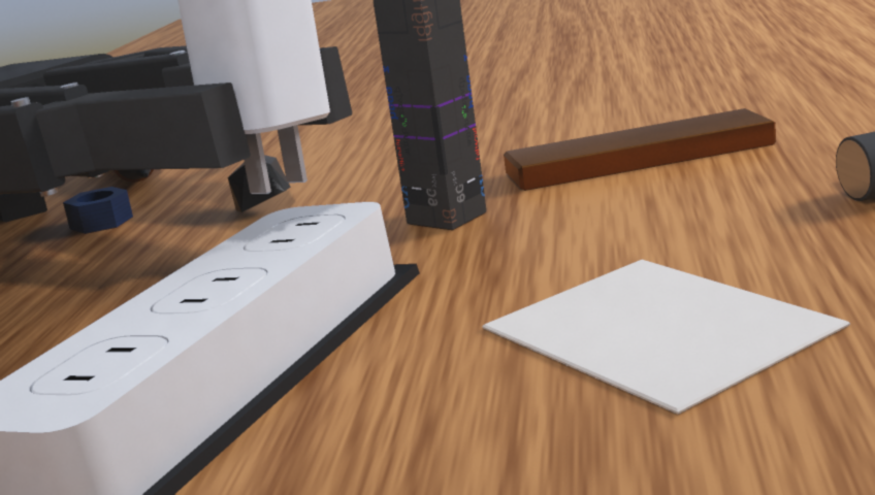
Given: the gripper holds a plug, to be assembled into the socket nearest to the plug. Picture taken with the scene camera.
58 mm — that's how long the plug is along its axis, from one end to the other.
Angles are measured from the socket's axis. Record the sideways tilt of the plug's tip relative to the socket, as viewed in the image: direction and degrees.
Left, 4°
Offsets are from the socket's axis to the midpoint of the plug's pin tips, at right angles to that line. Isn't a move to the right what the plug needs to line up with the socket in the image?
Yes
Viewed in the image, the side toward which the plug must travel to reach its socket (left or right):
Right
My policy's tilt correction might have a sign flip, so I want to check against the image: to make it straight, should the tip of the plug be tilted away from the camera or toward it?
The tip should be tilted away from the camera.
